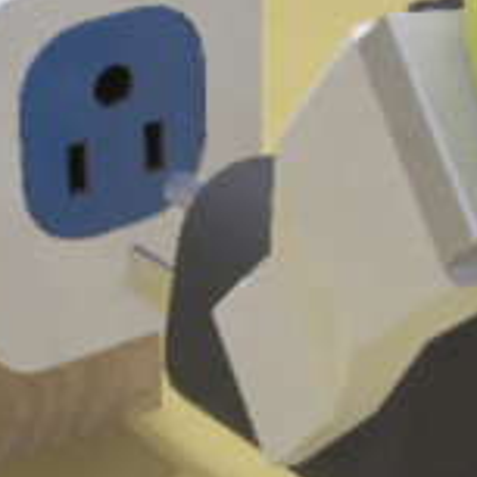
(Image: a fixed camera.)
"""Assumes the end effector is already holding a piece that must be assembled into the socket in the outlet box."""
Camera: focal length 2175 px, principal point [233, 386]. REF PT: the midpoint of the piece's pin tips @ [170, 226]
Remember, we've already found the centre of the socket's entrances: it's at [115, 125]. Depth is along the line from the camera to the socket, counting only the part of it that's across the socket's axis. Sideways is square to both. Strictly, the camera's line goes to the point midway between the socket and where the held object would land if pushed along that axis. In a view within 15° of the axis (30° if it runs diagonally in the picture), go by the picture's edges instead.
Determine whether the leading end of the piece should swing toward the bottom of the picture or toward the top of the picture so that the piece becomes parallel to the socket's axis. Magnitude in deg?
3° up

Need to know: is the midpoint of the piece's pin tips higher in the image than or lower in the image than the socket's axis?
lower

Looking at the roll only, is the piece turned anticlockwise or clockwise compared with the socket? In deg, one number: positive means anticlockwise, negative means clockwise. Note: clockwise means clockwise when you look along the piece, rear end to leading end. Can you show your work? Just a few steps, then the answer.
Across its leading end, its midline runs from [163, 280] to [178, 170]
Matched to the socket, that would run from [172, 278] to [169, 172]
So it's rolled about 11° clockwise
Answer: -11

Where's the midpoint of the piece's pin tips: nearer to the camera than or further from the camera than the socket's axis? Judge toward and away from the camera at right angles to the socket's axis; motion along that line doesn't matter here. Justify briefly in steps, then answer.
Leading end at [170, 226], socket at [115, 125]
Gap along the axis ≈ 13.4 mm
Pushed straight in, it lands at [119, 190]
Its miss has a component of 39.4 px further from the camera
Scale that way ≈ 5.51 px/mm
Offset = 39.4 / 5.51 = 7.2 mm
Answer: further

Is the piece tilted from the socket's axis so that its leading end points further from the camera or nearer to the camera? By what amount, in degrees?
2° nearer

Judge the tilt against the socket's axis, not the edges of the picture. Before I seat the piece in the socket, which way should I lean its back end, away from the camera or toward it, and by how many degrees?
Toward the camera, by 2 degrees.

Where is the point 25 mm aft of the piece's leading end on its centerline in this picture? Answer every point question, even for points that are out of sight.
[283, 293]

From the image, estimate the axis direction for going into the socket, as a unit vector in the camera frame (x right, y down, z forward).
[-0.57, -0.43, 0.70]

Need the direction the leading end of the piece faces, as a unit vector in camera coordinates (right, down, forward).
[-0.61, -0.40, 0.69]

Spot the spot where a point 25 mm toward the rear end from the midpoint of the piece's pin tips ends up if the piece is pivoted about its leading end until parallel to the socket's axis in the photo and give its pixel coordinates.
[275, 298]

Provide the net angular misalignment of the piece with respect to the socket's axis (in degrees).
3
